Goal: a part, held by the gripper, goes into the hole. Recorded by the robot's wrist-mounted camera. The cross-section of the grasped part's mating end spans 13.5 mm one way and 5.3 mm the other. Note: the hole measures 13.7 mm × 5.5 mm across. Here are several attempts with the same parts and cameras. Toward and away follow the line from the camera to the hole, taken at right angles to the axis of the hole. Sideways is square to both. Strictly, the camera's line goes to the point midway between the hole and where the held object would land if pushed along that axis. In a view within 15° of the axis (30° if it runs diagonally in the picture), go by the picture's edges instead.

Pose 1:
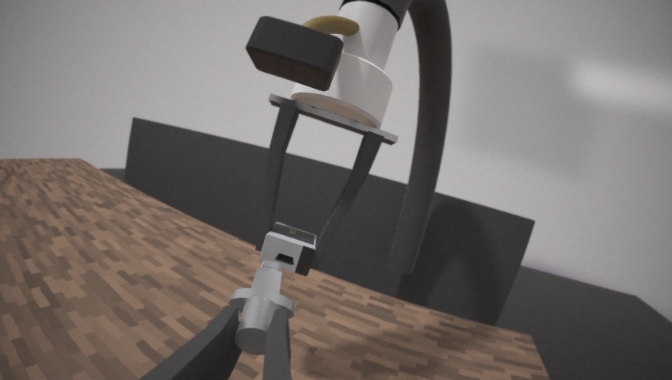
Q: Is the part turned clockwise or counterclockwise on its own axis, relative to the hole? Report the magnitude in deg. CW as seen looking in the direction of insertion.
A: 6 degrees counterclockwise
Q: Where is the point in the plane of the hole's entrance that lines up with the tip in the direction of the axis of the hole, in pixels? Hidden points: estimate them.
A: (276, 253)
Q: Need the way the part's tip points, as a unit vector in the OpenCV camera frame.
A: [-0.11, -0.15, 0.98]

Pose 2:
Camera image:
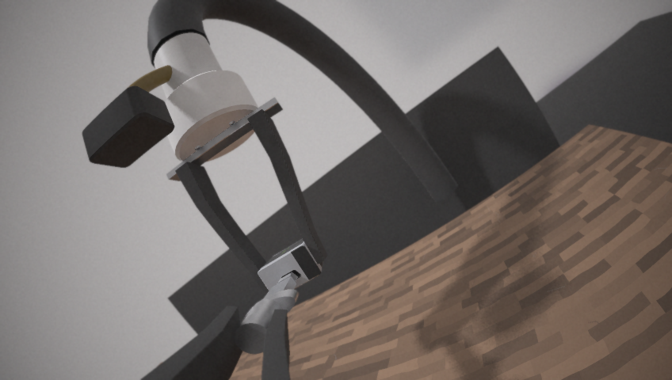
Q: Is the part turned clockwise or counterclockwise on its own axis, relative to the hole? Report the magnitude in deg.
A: 0 degrees
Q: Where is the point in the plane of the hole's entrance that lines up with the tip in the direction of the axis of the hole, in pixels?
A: (288, 278)
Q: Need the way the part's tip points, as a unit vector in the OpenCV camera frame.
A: [0.02, -0.02, 1.00]

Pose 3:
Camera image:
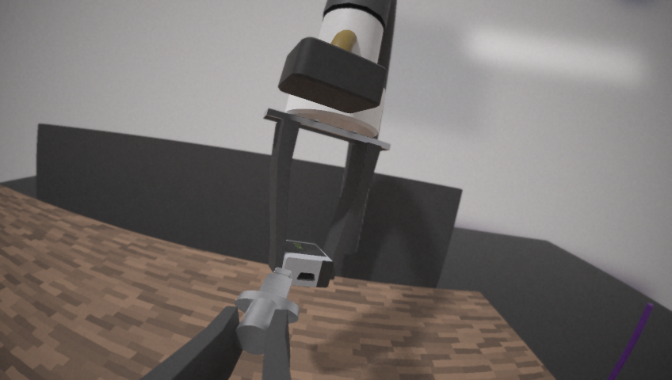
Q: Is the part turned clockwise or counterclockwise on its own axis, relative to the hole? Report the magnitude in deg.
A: 0 degrees
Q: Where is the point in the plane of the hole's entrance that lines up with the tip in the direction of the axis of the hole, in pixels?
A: (278, 262)
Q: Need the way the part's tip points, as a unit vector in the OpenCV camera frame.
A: [-0.01, -0.08, 1.00]

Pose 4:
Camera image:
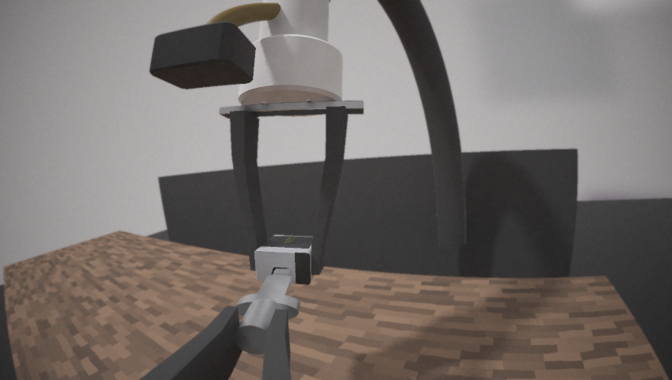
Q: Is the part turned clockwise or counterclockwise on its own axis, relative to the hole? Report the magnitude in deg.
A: 0 degrees
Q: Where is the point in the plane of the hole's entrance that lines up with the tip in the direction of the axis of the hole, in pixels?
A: (284, 271)
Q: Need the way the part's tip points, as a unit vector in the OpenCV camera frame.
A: [-0.01, -0.08, 1.00]

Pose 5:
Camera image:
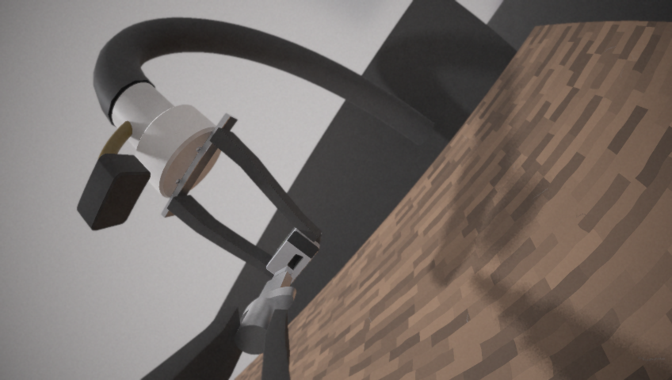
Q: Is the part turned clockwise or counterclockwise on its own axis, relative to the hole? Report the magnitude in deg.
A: 20 degrees clockwise
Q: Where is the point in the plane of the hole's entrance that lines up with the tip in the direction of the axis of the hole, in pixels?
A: (288, 260)
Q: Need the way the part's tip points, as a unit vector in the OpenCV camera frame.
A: [-0.01, -0.08, 1.00]

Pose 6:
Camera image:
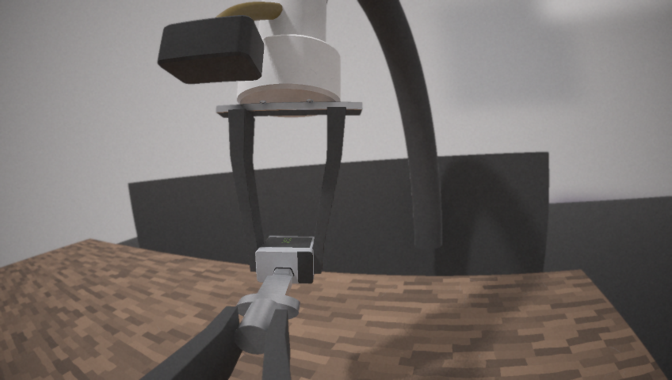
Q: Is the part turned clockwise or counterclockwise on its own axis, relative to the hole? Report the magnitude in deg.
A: 0 degrees
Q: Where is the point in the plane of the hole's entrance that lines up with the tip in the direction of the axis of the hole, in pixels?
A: (283, 272)
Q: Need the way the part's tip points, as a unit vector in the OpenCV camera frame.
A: [-0.01, -0.08, 1.00]

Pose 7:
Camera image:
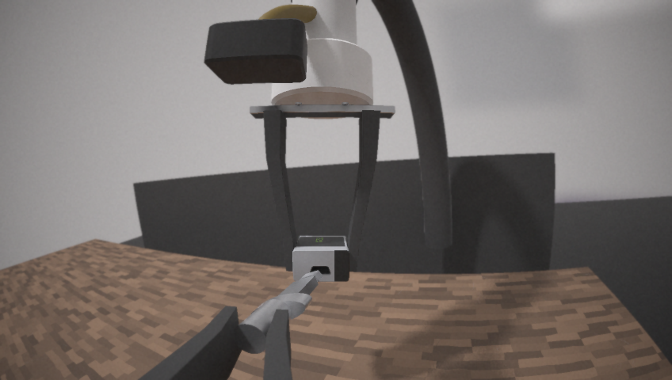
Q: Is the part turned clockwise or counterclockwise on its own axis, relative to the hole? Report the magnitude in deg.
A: 22 degrees counterclockwise
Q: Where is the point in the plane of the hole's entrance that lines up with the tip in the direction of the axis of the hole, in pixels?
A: (313, 271)
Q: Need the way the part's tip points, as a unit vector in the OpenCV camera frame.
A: [0.24, -0.06, 0.97]

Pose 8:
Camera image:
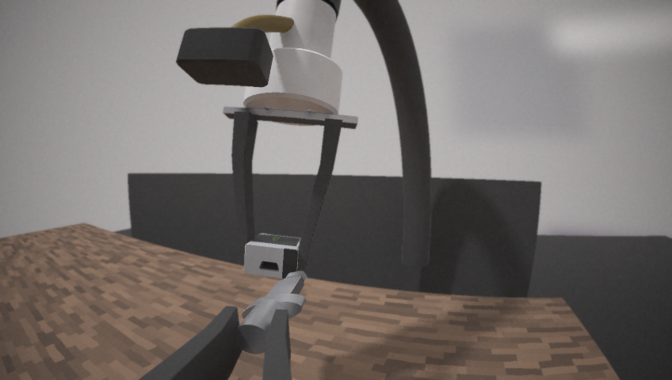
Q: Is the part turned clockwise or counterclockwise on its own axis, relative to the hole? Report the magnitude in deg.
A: 21 degrees counterclockwise
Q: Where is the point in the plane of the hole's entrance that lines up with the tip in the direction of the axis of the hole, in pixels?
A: (299, 268)
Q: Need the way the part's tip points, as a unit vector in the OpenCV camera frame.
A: [0.10, -0.05, 0.99]
